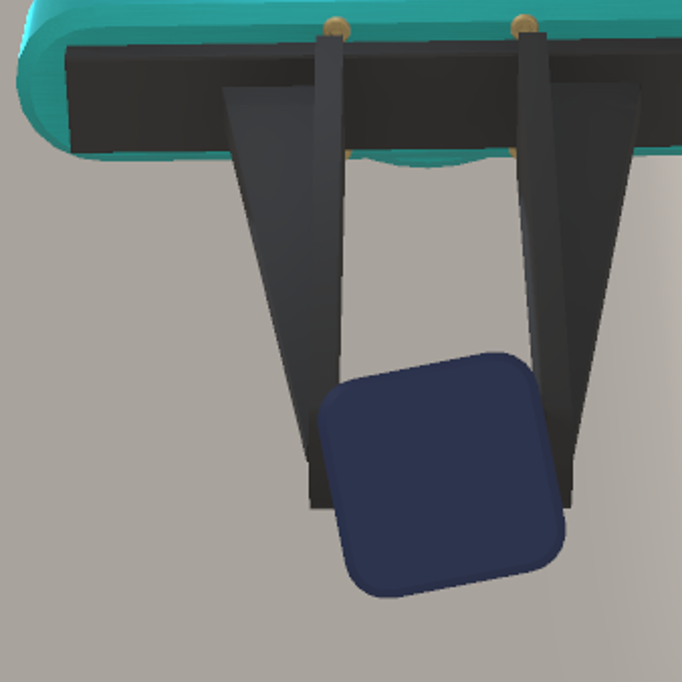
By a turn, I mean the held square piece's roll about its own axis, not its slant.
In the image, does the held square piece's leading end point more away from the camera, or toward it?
toward
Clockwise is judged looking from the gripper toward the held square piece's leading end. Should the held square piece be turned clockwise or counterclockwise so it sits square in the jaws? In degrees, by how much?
counterclockwise, 11°
